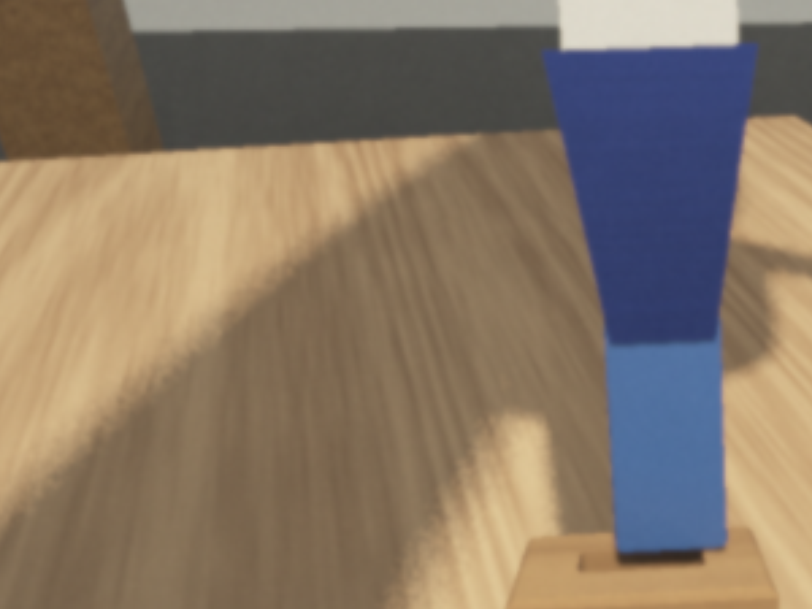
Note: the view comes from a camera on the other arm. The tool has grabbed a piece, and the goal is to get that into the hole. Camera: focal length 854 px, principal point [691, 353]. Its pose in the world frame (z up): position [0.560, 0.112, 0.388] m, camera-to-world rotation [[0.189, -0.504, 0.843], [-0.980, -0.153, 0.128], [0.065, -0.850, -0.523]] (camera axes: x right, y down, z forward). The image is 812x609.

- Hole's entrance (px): [641, 559]
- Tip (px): [671, 541]
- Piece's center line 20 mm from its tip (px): [654, 141]
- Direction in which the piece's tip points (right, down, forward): [0.04, 0.99, 0.15]
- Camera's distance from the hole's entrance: 4.4 cm
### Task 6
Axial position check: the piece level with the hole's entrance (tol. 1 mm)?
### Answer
Yes
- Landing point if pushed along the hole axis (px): [671, 548]
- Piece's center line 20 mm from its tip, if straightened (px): [659, 142]
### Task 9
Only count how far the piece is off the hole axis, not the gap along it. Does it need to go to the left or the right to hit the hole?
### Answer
left
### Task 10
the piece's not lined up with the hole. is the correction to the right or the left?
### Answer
to the left
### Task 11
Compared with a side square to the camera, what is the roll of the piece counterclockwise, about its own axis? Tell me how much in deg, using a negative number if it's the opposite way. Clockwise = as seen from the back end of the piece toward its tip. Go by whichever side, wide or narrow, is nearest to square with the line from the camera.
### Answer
0
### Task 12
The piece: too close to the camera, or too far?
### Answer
Too far
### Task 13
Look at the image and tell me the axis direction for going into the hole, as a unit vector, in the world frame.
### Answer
[-0.38, -0.16, -0.91]
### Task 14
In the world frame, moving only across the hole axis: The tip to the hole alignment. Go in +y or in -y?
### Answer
+y
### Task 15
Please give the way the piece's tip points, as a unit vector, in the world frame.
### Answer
[-0.36, -0.17, -0.92]
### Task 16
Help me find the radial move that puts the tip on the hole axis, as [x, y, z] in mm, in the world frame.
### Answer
[-1.5, 1.2, 0.4]
